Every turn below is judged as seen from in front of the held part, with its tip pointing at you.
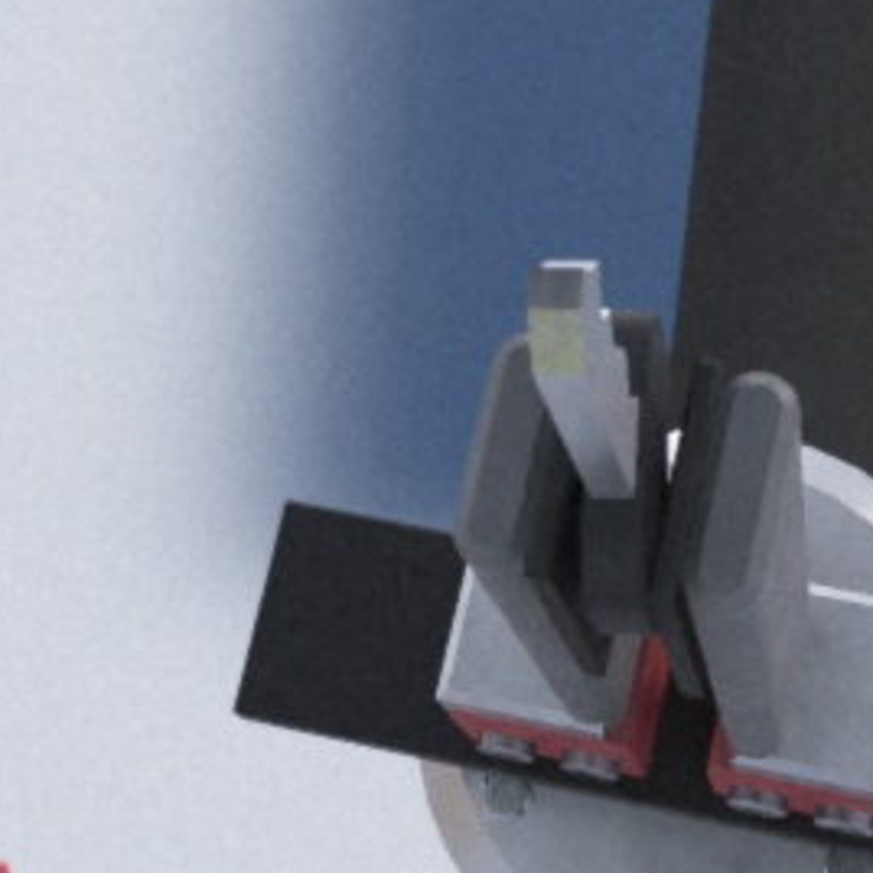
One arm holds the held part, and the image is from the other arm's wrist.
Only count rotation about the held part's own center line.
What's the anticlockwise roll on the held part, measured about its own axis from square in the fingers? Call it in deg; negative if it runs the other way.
+9
